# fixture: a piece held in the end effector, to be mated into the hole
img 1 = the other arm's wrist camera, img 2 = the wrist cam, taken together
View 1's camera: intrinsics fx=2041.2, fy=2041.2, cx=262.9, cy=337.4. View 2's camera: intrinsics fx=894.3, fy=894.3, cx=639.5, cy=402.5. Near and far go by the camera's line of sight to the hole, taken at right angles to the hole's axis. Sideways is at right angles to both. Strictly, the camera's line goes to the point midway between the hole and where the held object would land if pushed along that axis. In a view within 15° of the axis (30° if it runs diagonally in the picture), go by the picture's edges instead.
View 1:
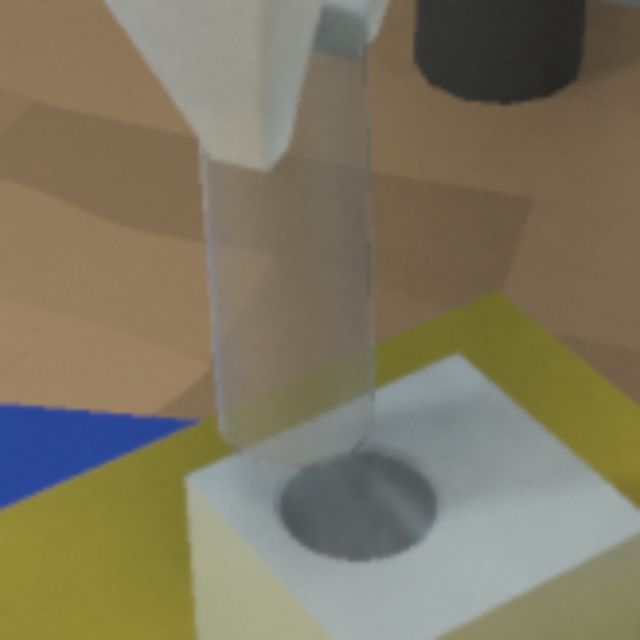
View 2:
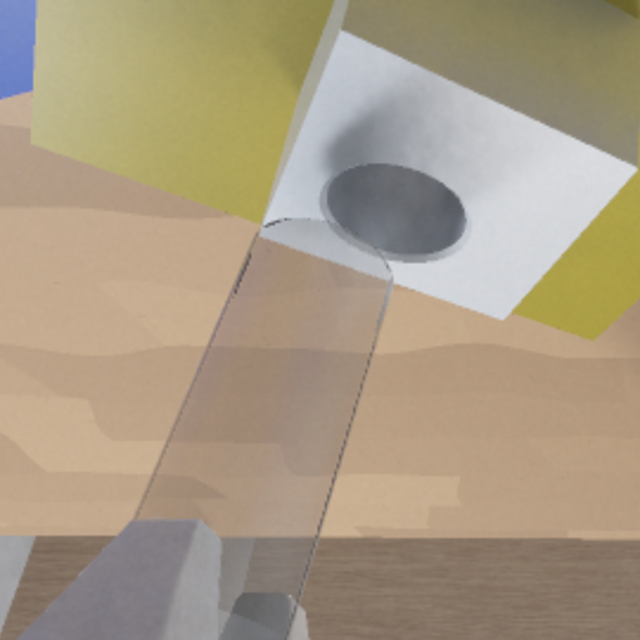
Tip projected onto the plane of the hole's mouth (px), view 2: [337, 213]
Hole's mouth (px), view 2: [396, 216]
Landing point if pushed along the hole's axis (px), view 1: [298, 479]

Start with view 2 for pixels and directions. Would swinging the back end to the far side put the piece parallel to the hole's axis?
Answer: Yes

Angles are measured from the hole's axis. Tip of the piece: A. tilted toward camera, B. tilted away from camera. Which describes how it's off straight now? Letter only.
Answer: B

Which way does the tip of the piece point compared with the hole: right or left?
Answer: Right

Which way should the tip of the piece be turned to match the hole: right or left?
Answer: Left
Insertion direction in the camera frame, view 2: [0.02, -0.87, 0.49]
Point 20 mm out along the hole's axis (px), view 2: [376, 321]
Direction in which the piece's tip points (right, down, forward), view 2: [0.07, -0.83, 0.55]
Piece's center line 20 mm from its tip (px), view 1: [291, 301]
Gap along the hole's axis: 9.9 mm
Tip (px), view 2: [325, 263]
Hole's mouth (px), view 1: [358, 500]

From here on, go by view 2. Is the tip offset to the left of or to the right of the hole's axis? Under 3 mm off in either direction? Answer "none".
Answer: Left
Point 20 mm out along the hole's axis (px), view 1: [358, 389]
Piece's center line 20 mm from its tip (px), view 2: [287, 369]
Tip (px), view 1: [297, 425]
